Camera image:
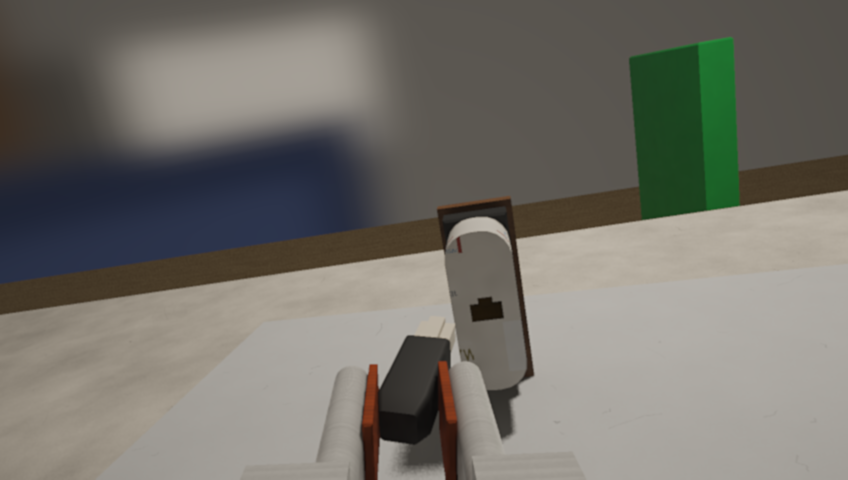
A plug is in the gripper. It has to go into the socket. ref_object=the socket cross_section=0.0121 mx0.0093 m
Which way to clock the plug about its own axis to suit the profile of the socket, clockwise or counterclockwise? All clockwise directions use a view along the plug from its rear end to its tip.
Counterclockwise
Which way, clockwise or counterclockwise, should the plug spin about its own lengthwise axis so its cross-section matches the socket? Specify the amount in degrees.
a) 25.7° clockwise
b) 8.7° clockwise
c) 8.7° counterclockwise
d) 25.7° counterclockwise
c
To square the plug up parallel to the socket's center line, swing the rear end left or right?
Right
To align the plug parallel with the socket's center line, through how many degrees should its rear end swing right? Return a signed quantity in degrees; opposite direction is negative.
7.7
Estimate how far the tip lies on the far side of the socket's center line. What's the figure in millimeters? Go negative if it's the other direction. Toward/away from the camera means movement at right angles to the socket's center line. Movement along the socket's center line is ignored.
-1.3
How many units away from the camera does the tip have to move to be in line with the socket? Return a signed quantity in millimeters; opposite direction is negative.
1.3
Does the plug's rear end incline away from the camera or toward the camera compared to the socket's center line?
Away
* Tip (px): (438, 330)
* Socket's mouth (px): (486, 311)
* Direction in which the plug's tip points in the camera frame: [0.23, -0.36, 0.91]
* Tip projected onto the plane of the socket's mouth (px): (442, 304)
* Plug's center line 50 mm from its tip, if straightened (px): (424, 410)
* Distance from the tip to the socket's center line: 16.7 mm
